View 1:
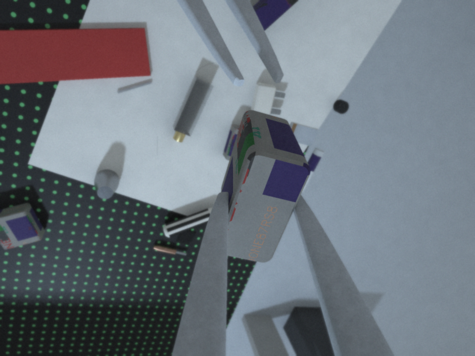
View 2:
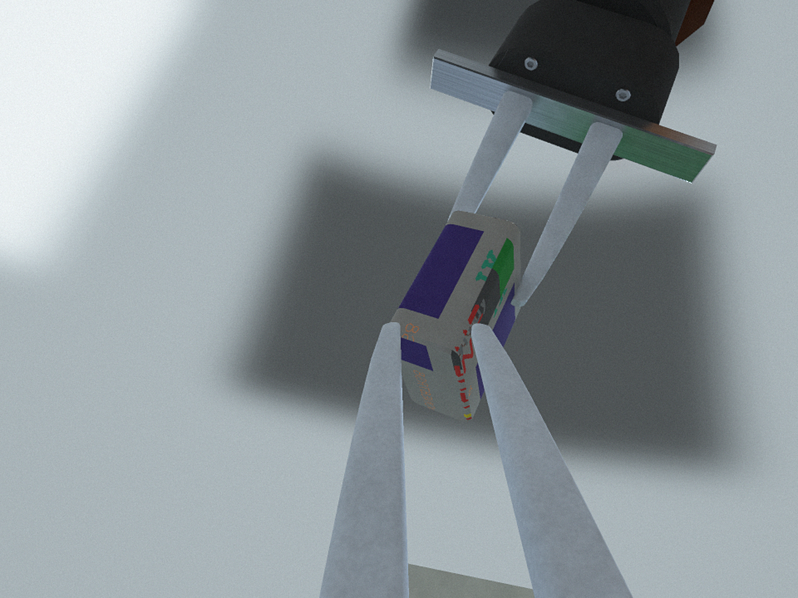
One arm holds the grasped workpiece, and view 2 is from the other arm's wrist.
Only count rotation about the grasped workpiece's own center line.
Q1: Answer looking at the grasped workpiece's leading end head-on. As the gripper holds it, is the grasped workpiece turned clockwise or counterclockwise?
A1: counterclockwise
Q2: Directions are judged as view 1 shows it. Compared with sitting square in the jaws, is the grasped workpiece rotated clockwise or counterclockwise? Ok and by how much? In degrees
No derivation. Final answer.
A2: clockwise, 14°
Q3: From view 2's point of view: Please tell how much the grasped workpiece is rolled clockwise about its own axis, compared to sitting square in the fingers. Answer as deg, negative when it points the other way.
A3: -14
